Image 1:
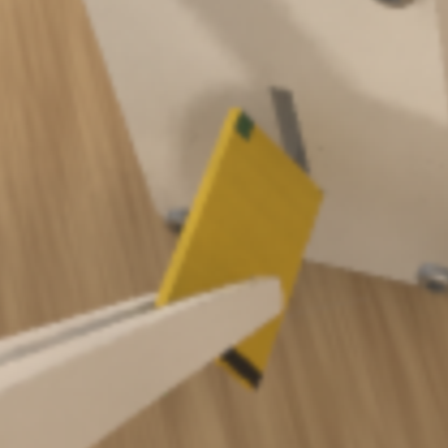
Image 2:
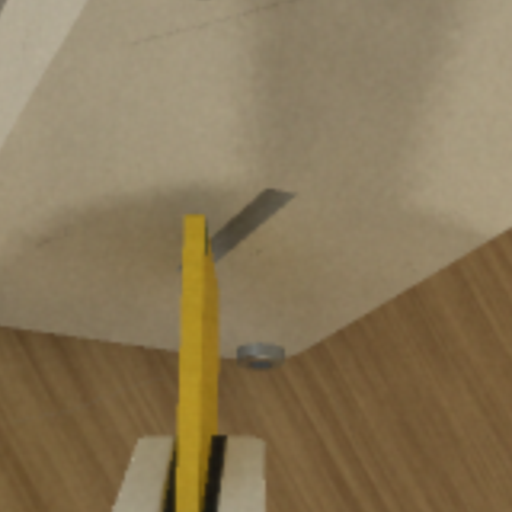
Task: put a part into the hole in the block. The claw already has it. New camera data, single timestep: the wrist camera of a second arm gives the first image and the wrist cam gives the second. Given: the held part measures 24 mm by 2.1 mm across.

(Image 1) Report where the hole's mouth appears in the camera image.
(290, 131)

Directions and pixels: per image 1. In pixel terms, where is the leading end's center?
(278, 151)

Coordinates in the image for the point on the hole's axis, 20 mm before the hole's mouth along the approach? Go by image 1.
(246, 252)

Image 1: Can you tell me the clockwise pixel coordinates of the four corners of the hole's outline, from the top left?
(268, 85), (291, 90), (310, 175), (289, 171)

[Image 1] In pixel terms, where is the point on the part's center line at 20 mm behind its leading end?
(234, 272)

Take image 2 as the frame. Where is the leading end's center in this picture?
(203, 257)

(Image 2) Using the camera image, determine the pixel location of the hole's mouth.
(231, 234)

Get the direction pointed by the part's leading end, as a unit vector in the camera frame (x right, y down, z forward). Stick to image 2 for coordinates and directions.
[0.00, -0.95, 0.32]

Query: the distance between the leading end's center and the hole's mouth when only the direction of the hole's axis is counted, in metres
0.0017 m

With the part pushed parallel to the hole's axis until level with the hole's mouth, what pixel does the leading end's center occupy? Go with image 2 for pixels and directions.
(203, 243)

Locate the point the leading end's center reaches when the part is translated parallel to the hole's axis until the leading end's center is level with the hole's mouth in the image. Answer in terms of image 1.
(282, 141)

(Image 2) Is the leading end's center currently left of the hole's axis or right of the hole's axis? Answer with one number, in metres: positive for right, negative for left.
-0.0030

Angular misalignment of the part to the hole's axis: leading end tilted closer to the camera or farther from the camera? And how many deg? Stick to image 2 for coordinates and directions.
0 deg

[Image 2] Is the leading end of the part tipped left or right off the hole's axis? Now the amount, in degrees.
0 deg

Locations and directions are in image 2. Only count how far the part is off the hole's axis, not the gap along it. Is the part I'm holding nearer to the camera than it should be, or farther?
It's farther than it should be.

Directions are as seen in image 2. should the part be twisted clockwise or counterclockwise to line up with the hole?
clockwise

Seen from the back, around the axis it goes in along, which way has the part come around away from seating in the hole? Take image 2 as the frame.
Counterclockwise

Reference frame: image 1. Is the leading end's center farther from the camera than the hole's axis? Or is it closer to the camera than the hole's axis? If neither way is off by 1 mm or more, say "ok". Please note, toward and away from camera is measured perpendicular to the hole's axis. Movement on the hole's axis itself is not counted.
Farther
